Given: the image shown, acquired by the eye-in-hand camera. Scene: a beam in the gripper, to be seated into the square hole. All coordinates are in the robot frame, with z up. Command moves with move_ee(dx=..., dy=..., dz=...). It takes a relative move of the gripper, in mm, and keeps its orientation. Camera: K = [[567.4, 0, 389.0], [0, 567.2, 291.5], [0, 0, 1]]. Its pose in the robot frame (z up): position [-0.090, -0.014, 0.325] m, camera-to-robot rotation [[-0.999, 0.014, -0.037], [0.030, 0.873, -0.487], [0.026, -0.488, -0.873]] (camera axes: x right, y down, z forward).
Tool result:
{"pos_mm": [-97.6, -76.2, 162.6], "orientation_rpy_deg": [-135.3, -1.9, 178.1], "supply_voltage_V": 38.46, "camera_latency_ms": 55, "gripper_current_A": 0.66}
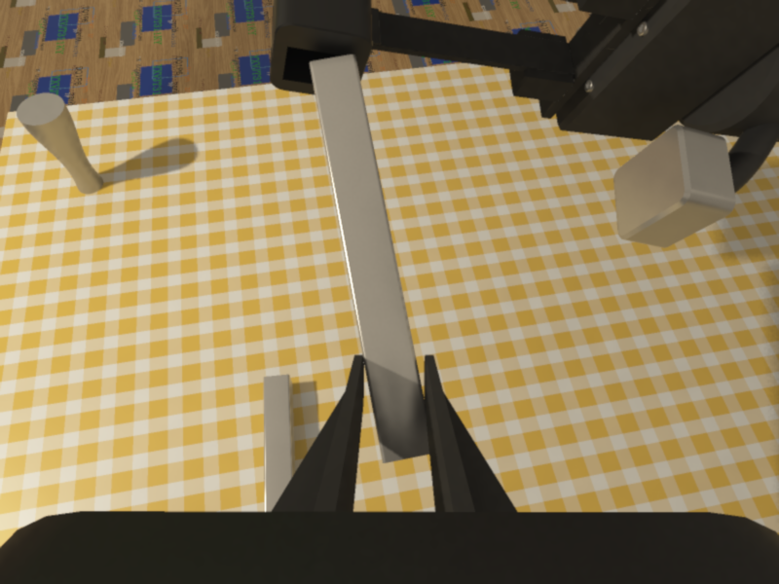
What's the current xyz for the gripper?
[-97.6, -76.2, 162.6]
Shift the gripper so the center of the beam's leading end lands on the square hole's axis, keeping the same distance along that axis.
move_ee(dx=8.3, dy=-0.3, dz=-1.3)
